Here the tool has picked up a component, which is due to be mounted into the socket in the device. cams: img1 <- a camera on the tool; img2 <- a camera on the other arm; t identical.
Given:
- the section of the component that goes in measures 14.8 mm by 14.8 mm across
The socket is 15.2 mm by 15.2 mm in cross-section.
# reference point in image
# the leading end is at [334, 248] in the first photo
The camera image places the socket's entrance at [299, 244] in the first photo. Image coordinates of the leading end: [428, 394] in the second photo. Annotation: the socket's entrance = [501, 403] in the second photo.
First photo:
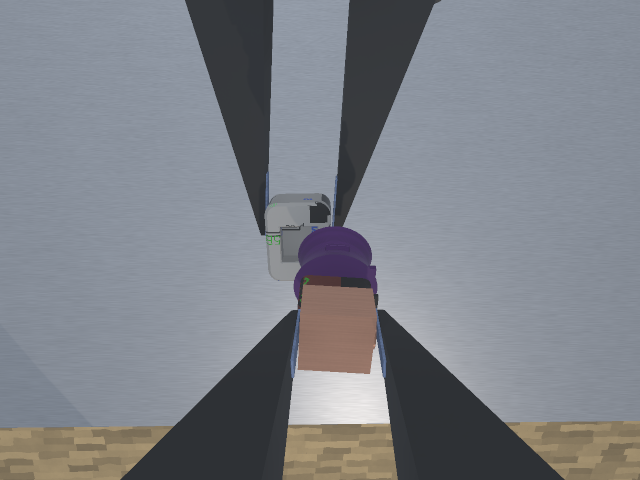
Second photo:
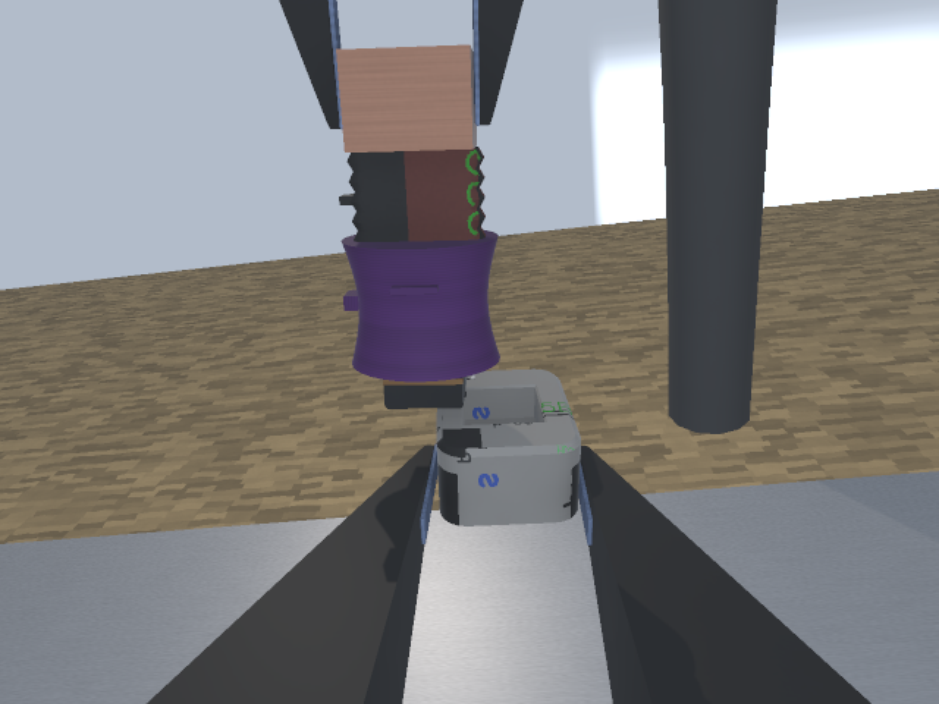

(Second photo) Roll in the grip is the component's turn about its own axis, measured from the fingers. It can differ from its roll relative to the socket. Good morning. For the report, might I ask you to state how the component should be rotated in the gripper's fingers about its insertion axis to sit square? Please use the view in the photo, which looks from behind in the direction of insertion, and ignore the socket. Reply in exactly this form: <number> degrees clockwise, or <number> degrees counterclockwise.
5 degrees counterclockwise
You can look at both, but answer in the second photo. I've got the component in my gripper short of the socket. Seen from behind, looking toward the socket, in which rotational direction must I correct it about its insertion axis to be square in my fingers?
Counter-clockwise
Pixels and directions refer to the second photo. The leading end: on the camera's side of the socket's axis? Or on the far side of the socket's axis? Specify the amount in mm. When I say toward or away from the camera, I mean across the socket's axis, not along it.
1 mm to the far side
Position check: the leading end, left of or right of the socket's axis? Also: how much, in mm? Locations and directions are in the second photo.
14 mm left
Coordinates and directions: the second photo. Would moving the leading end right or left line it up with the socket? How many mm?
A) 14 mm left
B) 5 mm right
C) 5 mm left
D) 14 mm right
D
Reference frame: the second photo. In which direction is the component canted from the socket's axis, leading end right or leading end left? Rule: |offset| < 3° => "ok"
ok
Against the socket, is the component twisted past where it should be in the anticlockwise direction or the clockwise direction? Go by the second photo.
clockwise
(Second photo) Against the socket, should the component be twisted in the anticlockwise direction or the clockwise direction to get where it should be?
anticlockwise
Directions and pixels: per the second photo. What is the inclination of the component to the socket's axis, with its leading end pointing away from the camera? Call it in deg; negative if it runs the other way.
-5
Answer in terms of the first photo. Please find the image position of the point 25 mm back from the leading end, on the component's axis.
[335, 278]
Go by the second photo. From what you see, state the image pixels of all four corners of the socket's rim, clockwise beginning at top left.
[462, 388], [534, 385], [544, 421], [464, 424]
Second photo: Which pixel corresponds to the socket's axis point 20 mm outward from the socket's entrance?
[501, 308]
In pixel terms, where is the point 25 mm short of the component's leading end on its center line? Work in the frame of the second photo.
[421, 270]
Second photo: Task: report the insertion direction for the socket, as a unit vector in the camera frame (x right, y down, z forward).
[0.02, 0.92, 0.40]
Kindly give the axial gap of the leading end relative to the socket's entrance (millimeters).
2
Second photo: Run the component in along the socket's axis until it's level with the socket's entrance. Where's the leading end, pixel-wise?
[428, 404]
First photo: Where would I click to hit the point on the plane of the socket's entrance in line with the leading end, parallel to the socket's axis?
[334, 246]
